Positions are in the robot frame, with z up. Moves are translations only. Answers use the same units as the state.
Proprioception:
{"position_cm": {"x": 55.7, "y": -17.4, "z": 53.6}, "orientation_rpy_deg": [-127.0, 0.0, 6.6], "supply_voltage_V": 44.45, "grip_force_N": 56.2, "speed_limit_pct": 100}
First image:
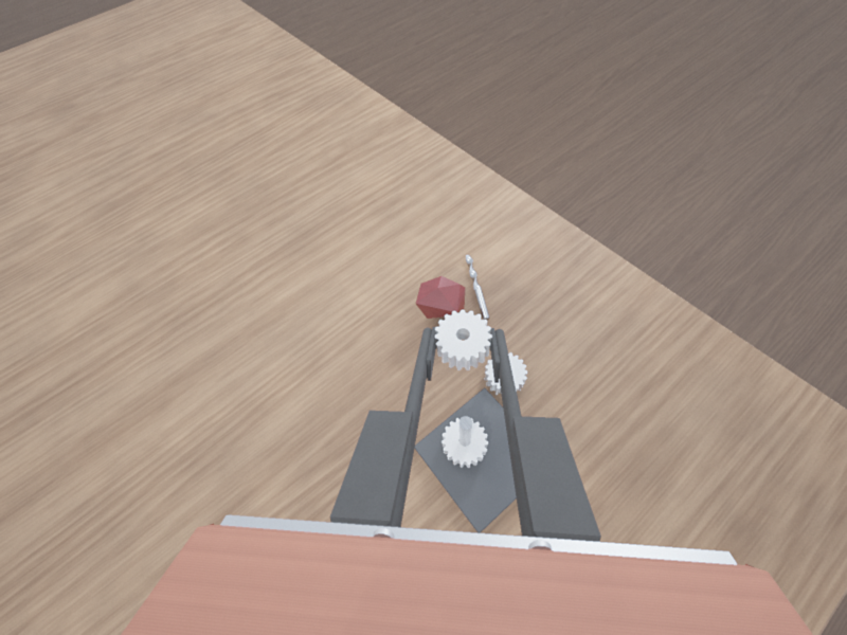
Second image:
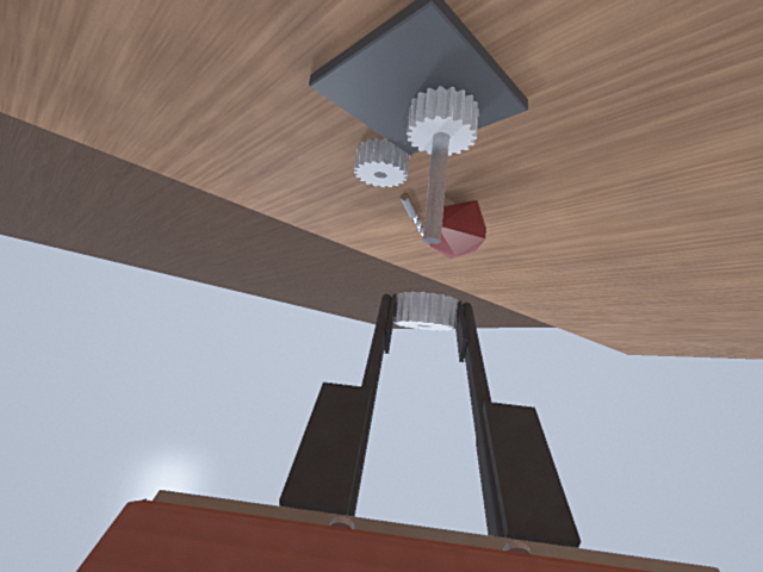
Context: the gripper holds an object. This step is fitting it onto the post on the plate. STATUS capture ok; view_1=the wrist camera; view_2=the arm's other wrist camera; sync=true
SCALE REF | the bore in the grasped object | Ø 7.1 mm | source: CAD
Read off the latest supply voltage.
44.45 V
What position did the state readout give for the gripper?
{"x": 55.7, "y": -17.4, "z": 53.6}
